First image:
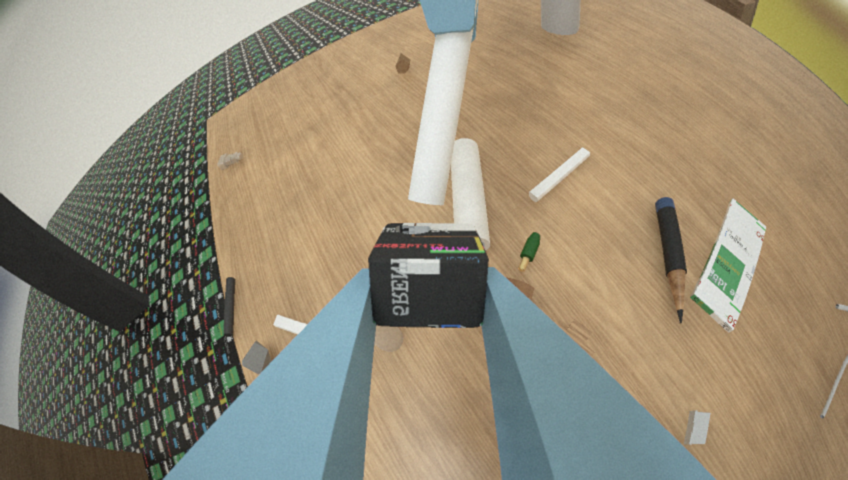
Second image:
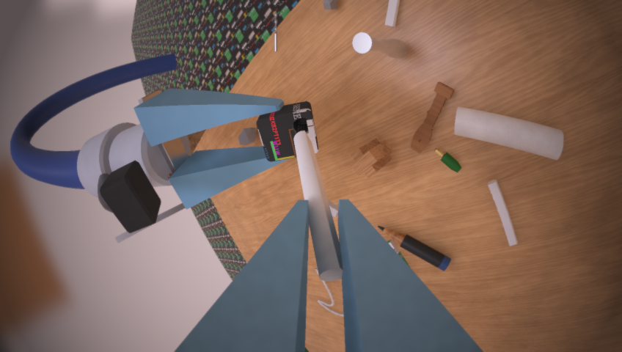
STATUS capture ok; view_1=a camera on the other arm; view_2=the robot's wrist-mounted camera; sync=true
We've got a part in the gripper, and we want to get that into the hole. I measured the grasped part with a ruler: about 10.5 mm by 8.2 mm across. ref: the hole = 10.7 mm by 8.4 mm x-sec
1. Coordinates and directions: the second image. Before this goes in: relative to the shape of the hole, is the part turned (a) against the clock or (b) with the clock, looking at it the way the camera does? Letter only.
a
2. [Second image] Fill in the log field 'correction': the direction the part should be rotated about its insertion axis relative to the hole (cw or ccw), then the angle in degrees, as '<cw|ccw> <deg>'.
cw 17
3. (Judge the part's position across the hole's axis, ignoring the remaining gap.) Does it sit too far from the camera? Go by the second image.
Yes.
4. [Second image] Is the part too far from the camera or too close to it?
Too far from the camera, by 3.9 mm.
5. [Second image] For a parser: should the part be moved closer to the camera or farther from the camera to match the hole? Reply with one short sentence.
It should be moved closer to the camera.
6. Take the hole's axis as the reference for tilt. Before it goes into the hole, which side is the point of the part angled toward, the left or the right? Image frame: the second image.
It's angled toward the left.
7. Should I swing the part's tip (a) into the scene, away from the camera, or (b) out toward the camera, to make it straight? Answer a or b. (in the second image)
a
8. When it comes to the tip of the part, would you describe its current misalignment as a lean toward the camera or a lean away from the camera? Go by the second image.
Toward
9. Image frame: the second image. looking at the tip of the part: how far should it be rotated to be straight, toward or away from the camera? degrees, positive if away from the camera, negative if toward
+8°
